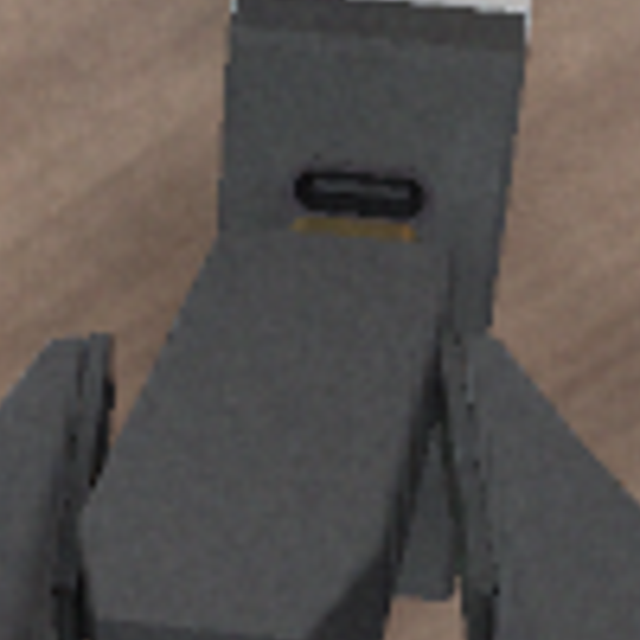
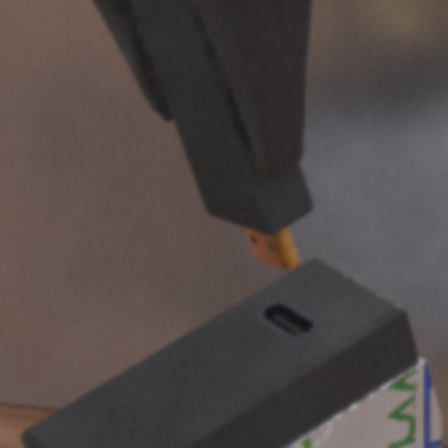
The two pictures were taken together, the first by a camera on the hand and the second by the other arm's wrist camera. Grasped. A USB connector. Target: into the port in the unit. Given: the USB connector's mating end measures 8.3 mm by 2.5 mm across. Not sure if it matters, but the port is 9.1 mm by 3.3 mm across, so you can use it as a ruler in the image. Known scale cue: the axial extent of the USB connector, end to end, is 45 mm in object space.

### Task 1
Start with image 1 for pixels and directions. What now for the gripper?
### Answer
Swing the USB connector's back end 6° right, pivoting on its tip. Turn it 4° clockwise, as seen from its back end. Move the USB connector 1.0 mm to the far side. Then guide it straight in.
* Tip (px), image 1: (354, 235)
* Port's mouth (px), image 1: (359, 194)
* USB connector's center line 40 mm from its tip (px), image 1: (222, 608)
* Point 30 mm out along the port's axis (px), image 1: (332, 430)
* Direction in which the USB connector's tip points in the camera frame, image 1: [0.19, -0.52, 0.83]
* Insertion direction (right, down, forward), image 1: [0.09, -0.54, 0.84]
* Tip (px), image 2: (277, 261)
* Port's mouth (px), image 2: (287, 319)
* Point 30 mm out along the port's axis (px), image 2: (225, 115)
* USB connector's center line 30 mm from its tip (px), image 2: (202, 46)
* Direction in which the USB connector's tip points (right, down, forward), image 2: [0.31, 0.90, 0.32]
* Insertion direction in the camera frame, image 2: [0.26, 0.88, 0.40]
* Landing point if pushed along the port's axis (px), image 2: (294, 315)
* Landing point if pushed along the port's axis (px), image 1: (361, 180)
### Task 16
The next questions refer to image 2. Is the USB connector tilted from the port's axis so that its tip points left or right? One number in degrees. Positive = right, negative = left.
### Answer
2
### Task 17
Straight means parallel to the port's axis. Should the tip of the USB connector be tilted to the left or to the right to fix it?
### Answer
The tip should be tilted to the left.
